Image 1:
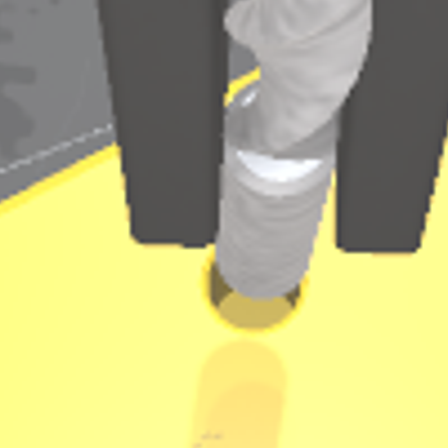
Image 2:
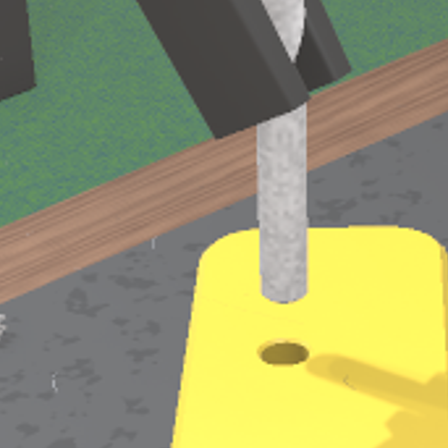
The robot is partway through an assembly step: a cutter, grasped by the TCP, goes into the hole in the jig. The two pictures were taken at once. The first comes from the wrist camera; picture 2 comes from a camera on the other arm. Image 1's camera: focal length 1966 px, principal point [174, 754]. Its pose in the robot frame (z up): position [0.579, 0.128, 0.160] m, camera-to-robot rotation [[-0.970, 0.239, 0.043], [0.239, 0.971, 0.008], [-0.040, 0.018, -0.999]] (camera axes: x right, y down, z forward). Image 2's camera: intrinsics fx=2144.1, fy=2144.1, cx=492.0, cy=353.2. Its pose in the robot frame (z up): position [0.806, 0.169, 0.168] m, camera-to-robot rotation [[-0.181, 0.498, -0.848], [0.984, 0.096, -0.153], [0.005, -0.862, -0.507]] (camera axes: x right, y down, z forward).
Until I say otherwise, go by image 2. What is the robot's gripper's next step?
It's lined up and straight, so slide it straight in.
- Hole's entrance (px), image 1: [254, 282]
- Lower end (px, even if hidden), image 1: [263, 253]
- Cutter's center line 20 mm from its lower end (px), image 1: [275, 171]
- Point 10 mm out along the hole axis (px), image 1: [254, 246]
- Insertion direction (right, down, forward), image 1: [0.04, -0.02, 1.00]
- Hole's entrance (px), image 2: [284, 351]
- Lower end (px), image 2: [284, 294]
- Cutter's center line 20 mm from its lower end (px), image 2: [281, 152]
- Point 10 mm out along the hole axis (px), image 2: [281, 284]
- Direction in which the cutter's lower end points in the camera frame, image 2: [-0.03, 0.87, 0.49]
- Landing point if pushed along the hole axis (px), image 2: [287, 349]
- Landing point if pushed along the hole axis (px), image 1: [262, 282]

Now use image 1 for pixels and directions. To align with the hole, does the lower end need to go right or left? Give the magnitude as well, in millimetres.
0.6 mm left
